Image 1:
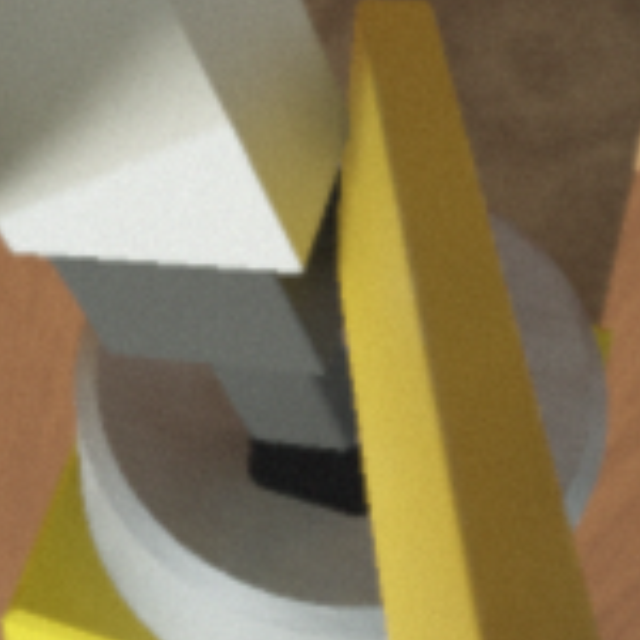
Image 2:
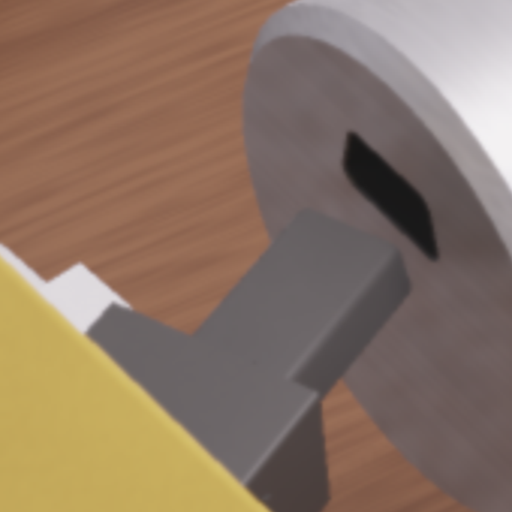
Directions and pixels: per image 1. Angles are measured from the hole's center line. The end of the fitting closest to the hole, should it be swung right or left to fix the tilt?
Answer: It should be swung left.

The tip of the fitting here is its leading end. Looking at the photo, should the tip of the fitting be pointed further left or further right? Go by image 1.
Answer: It should be pointed further left.

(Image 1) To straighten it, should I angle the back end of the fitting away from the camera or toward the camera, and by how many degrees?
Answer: Toward the camera, 4 degrees

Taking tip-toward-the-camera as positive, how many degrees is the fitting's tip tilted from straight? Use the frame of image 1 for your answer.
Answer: 4 degrees

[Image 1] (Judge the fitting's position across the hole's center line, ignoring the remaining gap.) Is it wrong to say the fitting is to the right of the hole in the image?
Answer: Yes

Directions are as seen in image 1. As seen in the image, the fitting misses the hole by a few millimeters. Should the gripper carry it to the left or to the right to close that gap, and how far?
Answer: To the right, 1.4 mm

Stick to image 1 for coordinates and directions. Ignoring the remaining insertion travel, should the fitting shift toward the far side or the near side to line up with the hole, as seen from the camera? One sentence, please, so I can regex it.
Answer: It should shift toward the near side.

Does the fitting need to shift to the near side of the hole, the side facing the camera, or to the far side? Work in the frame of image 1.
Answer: near

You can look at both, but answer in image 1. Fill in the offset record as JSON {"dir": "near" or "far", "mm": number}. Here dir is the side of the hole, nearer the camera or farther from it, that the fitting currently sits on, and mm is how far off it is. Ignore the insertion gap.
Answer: {"dir": "far", "mm": 1.8}
